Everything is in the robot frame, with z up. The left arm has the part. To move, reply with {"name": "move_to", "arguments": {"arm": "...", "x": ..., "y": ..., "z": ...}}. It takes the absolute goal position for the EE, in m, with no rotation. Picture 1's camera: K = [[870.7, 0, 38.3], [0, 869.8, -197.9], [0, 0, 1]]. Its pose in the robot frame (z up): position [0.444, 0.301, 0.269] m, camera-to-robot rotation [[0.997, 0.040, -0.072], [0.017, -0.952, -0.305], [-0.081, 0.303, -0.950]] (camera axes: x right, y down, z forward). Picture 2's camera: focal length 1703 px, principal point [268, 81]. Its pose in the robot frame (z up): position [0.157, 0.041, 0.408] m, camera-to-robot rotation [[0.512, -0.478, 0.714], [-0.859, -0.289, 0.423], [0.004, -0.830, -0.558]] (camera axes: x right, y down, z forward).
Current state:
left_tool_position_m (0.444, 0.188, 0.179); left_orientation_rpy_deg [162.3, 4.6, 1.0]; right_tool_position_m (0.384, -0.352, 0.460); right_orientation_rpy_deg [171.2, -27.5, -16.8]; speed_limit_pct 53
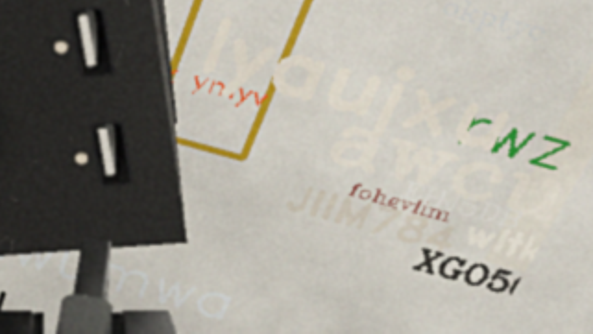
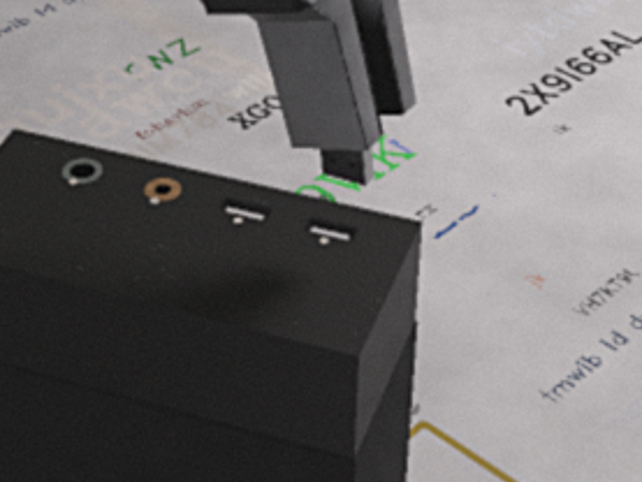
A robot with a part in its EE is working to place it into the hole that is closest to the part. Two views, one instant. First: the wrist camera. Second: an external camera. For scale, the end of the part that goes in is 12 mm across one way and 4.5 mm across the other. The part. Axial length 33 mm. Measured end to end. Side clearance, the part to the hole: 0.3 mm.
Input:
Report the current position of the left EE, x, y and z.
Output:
(0.444, 0.188, 0.179)
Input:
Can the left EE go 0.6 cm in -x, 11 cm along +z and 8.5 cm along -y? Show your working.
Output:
Now at (0.444, 0.188, 0.179)
Move by (-0.006, -0.085, 0.110)
x: 0.444 - 0.006 = 0.438
y: 0.188 - 0.085 = 0.103
z: 0.179 + 0.110 = 0.289
Answer: {"name": "move_to", "arguments": {"arm": "left", "x": 0.438, "y": 0.103, "z": 0.289}}
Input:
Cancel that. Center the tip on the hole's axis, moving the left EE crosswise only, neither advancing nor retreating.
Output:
{"name": "move_to", "arguments": {"arm": "left", "x": 0.446, "y": 0.193, "z": 0.179}}
